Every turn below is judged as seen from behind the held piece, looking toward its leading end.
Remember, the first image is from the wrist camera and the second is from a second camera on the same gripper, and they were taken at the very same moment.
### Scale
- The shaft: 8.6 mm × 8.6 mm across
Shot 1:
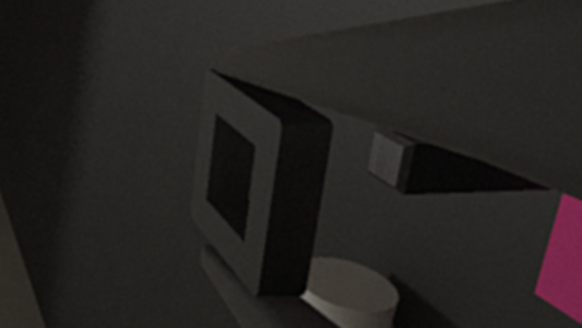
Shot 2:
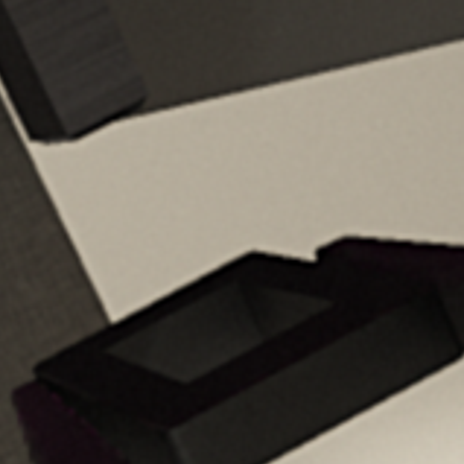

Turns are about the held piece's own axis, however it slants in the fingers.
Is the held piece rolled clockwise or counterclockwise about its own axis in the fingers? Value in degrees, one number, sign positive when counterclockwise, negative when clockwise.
-8
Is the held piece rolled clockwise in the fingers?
yes
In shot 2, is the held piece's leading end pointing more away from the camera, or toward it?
toward
